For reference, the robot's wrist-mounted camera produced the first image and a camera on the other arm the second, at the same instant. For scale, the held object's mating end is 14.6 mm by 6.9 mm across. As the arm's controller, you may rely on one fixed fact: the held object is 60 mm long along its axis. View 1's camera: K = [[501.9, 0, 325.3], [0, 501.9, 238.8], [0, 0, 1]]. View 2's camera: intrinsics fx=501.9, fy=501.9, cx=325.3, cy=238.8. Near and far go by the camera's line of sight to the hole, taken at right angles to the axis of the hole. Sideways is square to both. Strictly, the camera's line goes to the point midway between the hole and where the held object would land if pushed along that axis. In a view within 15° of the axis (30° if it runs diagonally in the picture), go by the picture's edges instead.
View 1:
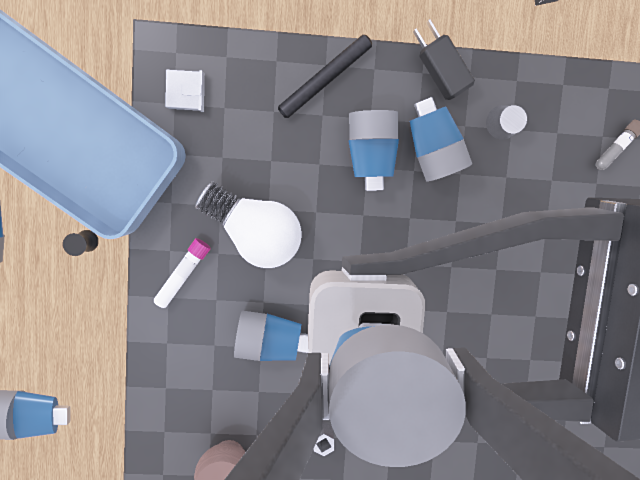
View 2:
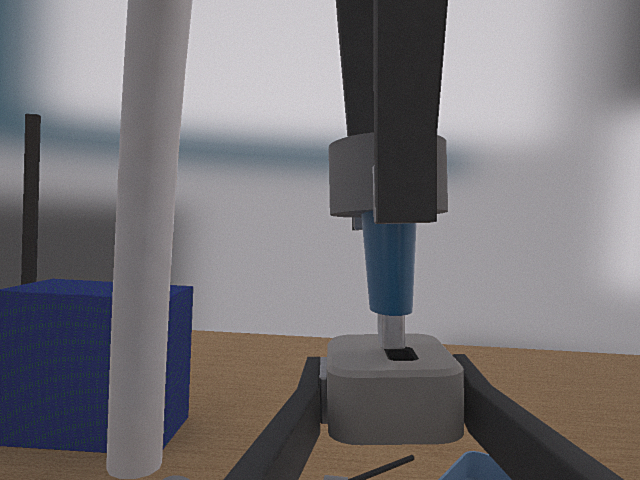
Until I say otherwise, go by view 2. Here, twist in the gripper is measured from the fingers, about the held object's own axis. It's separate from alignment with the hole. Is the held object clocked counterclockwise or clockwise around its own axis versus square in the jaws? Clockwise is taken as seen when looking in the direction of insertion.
Clockwise
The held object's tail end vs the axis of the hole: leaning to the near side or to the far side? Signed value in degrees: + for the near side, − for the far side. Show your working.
If it were straight, the held object would be seen about 76° from end-on
It's seen about 79° from end-on
Its tail end leans 79 - 76 = 3° to the far side, so its tip points to the near side
=> -3
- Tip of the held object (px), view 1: (376, 331)
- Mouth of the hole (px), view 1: (379, 323)
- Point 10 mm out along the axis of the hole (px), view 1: (383, 332)
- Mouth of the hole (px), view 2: (400, 353)
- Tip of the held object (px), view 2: (391, 344)
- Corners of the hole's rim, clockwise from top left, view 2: (385, 347), (408, 347), (417, 360), (391, 360)
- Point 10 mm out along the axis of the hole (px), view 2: (400, 319)
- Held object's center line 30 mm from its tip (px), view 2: (388, 244)
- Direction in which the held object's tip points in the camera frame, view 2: [0.02, 1.00, -0.02]
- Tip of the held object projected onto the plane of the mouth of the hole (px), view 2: (391, 352)
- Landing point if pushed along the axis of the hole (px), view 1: (376, 329)
